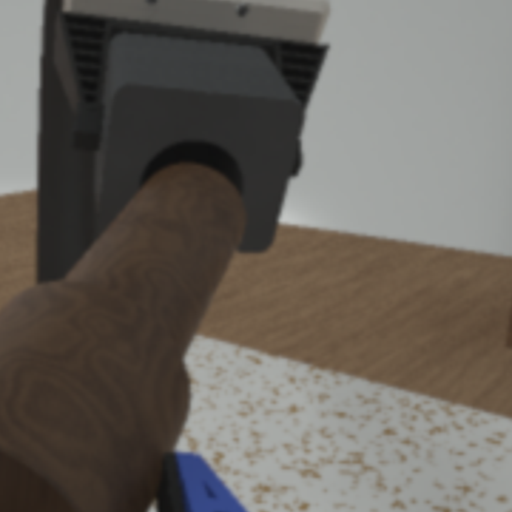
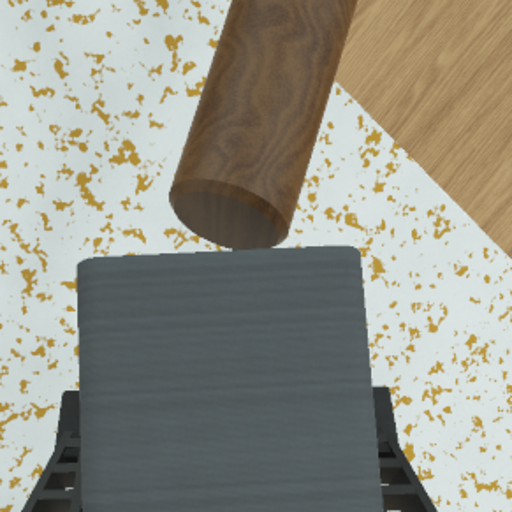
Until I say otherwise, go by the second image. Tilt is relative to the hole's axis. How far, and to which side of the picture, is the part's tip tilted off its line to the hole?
20° to the left
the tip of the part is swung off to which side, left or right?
left
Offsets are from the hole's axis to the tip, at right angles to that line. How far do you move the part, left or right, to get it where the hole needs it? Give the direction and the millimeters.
2.1 mm left
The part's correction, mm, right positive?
-2.1 mm
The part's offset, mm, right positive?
2.1 mm
